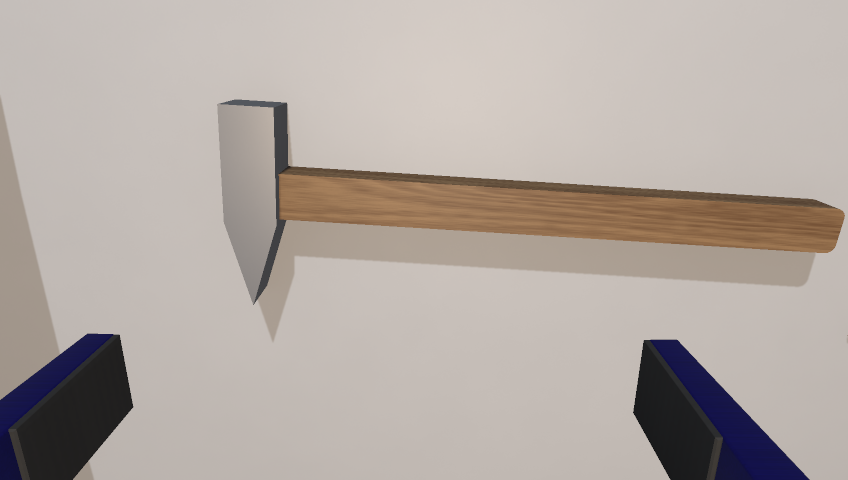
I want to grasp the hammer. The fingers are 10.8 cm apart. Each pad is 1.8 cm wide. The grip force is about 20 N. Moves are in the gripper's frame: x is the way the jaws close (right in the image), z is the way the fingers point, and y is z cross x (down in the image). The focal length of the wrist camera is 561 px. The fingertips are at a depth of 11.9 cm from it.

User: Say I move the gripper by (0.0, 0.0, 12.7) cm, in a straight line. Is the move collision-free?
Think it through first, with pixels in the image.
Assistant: Path of the gripper's tip: (381, 374) to (406, 210)
Height above the table: 16.0 cm to 3.2 cm
Nothing is in the way.
Answer: Yes
